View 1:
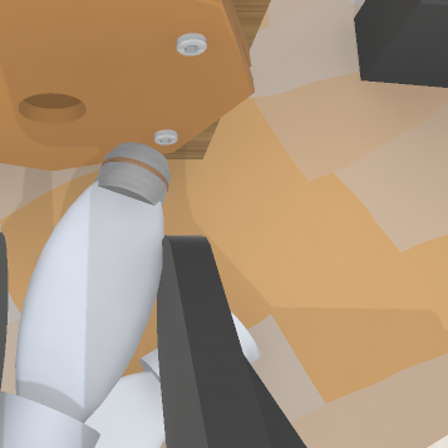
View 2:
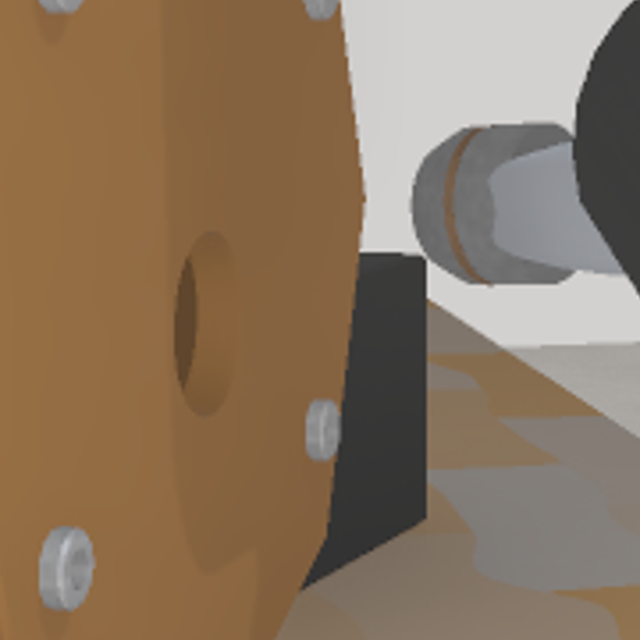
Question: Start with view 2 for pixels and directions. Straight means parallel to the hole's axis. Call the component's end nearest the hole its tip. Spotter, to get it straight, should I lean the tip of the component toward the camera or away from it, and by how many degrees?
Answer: Toward the camera, 21°

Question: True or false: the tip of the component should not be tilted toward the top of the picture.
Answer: False

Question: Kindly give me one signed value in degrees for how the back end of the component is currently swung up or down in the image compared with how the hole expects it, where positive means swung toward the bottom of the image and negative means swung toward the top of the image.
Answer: -2°

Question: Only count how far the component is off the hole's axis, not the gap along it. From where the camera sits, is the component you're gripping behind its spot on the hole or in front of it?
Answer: Behind

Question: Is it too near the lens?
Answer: No

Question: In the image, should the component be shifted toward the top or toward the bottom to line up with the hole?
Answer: Toward the bottom

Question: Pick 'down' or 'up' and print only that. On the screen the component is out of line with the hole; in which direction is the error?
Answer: up
